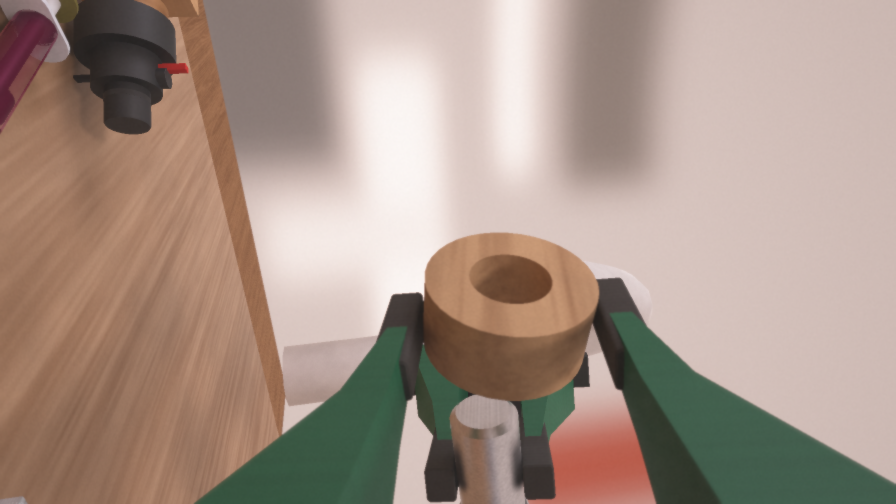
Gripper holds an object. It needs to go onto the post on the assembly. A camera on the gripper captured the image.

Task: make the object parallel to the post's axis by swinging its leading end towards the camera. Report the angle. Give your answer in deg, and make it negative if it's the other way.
13.2
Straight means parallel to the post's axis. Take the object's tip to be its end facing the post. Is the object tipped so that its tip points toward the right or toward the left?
Its tip points toward the left.
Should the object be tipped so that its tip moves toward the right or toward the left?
Its tip should move toward the right.
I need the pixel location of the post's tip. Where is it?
[483, 410]
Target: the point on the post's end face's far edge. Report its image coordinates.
[482, 393]
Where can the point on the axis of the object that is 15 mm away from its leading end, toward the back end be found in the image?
[508, 297]
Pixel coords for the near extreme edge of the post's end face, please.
[484, 428]
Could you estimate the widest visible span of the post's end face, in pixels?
55
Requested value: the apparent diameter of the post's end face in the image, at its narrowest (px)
35
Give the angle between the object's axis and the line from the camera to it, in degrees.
47.6
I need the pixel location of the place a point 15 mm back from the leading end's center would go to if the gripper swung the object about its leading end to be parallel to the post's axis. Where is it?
[498, 290]
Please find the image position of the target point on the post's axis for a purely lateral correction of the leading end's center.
[475, 341]
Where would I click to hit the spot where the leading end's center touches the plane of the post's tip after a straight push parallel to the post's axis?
[508, 408]
